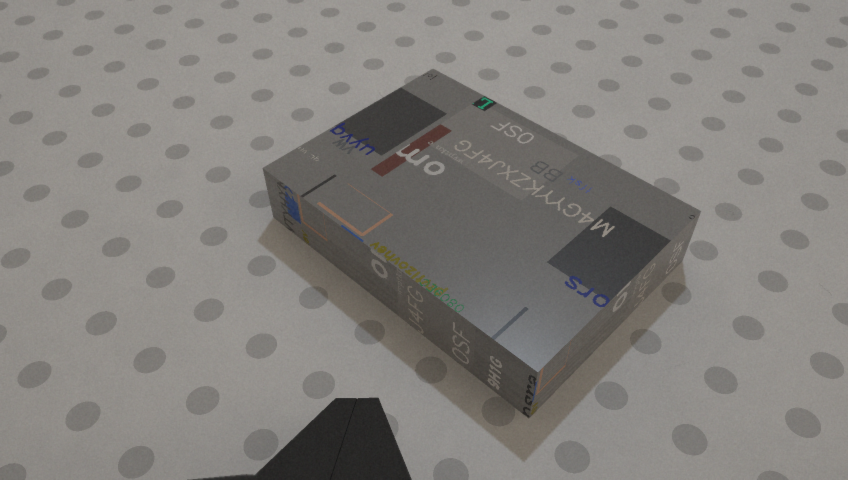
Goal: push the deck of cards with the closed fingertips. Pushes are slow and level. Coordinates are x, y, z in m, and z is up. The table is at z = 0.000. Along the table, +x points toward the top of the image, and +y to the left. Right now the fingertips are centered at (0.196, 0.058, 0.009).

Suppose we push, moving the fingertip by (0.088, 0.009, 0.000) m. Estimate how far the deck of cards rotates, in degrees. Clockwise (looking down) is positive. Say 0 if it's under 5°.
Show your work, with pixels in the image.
The push goes from (358, 420) to (347, 164).
In the image, it goes mostly up.
The center of mass is at (472, 214).
The push's line passes left of the center of mass.
Pushing up, left of the center of mass, turns it clockwise.
Answer: 26

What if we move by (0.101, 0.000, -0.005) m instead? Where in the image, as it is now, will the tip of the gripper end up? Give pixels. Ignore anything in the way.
(378, 150)

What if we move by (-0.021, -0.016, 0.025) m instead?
(429, 452)

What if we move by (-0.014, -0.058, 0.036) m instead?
(674, 385)

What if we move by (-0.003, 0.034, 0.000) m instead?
(204, 433)

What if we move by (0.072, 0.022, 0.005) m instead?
(295, 187)
